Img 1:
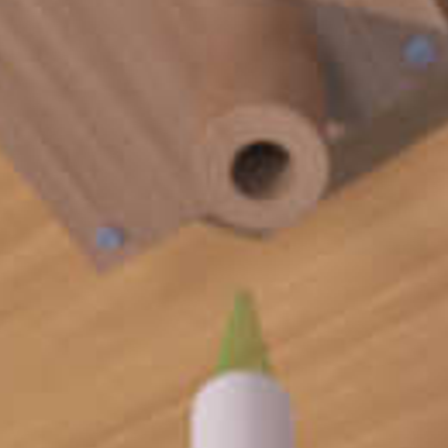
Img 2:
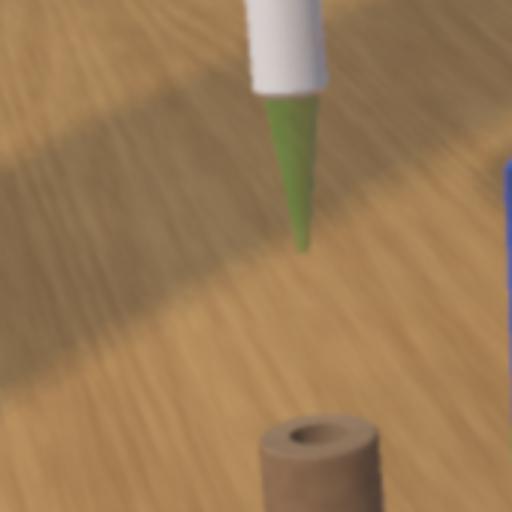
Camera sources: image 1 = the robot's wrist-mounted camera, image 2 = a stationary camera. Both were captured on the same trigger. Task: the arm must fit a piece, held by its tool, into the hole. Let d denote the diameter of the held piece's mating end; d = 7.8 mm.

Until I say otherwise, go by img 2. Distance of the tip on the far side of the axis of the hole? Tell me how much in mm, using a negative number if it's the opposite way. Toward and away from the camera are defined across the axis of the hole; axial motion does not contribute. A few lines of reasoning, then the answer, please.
Img 2: tip at [303, 251], hole at [318, 433]
Img 1: tip at [243, 293], hole at [262, 171]
Let g be the gap along the axis, d the offset away from img 2's camera, and s the offset to the right in img 2
s ≈ 0.0 mm
In img 2 it looks 25.8 mm out along the axis: 0.94 g + 0.35 d = 25.8
In img 1 it looks -2.4 mm across the axis (right is positive): 0.92 d + 0.38 s = -2.4
Solving: g = 28.4 mm, d = -2.6 mm
So: -2.6
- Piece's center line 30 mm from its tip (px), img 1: [243, 445]
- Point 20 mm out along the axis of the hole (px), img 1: [263, 248]
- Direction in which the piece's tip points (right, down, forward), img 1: [0.03, -0.67, 0.74]
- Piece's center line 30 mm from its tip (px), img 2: [287, 47]
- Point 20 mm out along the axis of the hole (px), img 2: [307, 303]
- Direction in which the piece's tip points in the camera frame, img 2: [0.07, 0.98, 0.16]
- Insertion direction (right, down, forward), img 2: [0.07, 0.98, 0.16]
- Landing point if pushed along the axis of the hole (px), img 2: [319, 440]
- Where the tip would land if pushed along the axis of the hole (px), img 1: [243, 179]
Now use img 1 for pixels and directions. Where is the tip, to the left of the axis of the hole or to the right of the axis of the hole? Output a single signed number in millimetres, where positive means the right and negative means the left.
-2.4
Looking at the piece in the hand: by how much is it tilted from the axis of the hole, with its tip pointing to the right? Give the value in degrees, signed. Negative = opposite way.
0
